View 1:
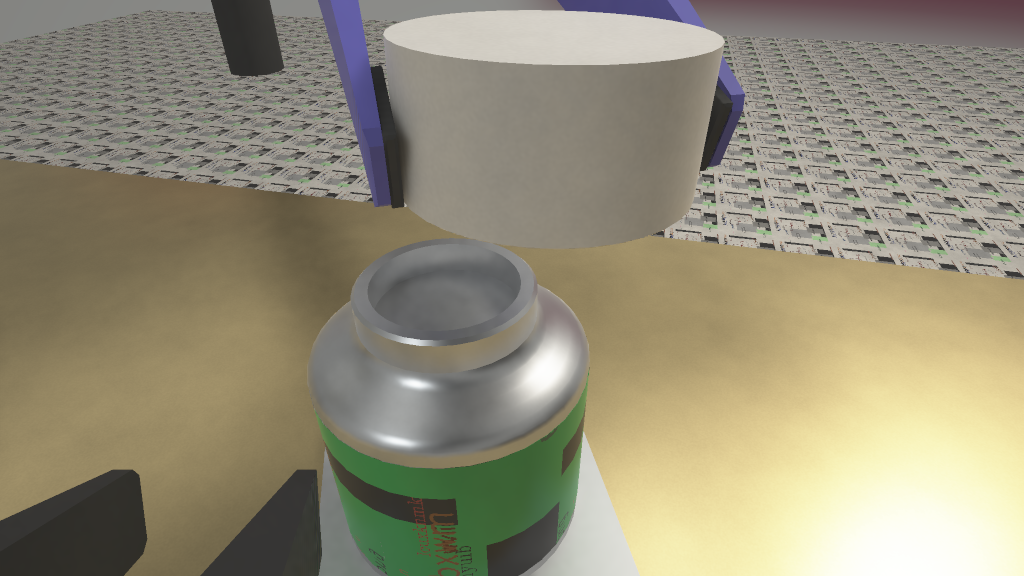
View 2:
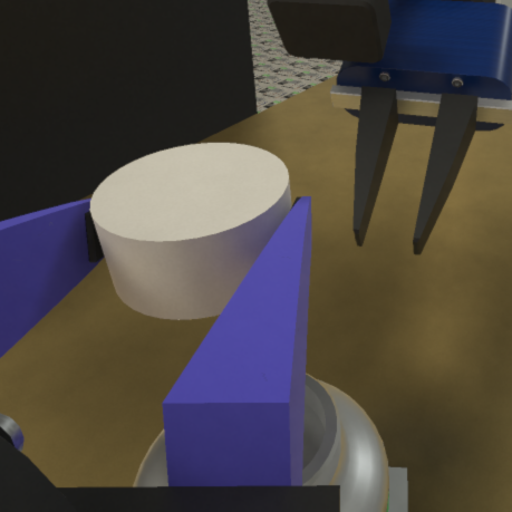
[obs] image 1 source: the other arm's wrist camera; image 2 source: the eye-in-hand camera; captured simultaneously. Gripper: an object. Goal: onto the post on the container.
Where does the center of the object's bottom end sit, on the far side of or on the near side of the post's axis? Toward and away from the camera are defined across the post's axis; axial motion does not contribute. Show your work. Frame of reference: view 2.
View 2: leading end at [207, 257], post at [257, 426]
View 1: leading end at [544, 181], post at [445, 282]
Let g be the gap along the axis, d the offset away from view 2's camera, and s the offset to the right in view 2
s ≈ -7.6 mm
In view 2 it looks 50.5 mm out along the axis: 0.63 g + 0.78 d + 0.03 s = 50.5
In view 1 it looks 17.4 mm out along the axis: 0.83 g - 0.51 d - 0.22 s = 17.4
Solving: g = 39.4 mm, d = 33.2 mm
=> far side
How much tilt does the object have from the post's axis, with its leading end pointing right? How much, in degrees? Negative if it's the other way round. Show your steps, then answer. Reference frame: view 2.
Leading end at [207, 257]
20 mm back along its center line: [196, 202]
If it were straight, that would be at [199, 201]
The difference has a component of 2.7 px left
At about 3.6 px/mm, that's 2.7 / 3.6 = 0.8 mm
Its tail end leans asin(0.8 / 20) = 2° that way, so its leading end points right
=> +2
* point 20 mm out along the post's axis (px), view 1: [438, 214]
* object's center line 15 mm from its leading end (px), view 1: [548, 99]
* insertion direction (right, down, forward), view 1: [0.01, 0.82, 0.57]
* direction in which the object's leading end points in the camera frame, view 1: [-0.01, 0.84, 0.54]
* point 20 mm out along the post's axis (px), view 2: [251, 378]
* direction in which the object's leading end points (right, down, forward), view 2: [0.01, 0.87, 0.49]
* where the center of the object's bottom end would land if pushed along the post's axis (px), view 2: [222, 351]
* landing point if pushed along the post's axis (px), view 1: [540, 342]
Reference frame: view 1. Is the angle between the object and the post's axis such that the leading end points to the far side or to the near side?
near side
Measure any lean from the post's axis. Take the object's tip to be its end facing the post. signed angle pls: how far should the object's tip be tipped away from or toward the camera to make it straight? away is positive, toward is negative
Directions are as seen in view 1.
+2°
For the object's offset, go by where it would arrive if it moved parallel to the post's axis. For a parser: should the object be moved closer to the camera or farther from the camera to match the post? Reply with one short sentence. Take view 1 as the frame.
It should be moved farther from the camera.
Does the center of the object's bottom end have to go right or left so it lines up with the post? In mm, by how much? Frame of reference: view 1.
left, 22.7 mm
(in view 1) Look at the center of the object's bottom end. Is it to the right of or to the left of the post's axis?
right
